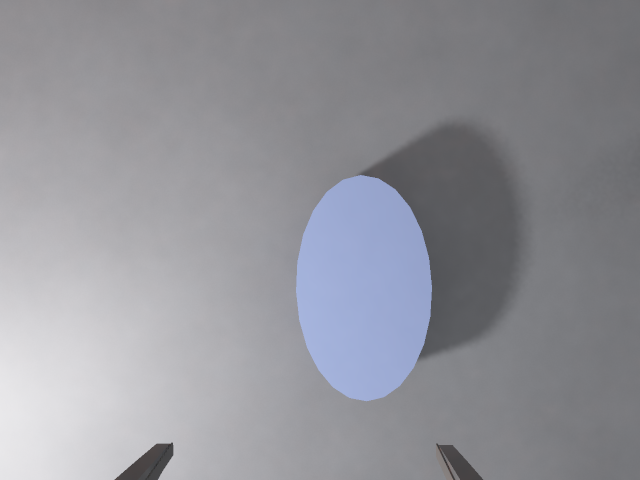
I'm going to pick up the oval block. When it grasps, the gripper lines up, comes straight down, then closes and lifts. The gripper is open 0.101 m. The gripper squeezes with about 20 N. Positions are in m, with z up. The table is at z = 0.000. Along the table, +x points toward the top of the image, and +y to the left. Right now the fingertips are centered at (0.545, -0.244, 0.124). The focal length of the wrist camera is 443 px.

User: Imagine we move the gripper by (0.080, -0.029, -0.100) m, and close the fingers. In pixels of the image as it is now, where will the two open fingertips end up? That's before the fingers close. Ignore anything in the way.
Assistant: (277, 233) and (446, 233)

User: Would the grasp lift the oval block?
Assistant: Yes
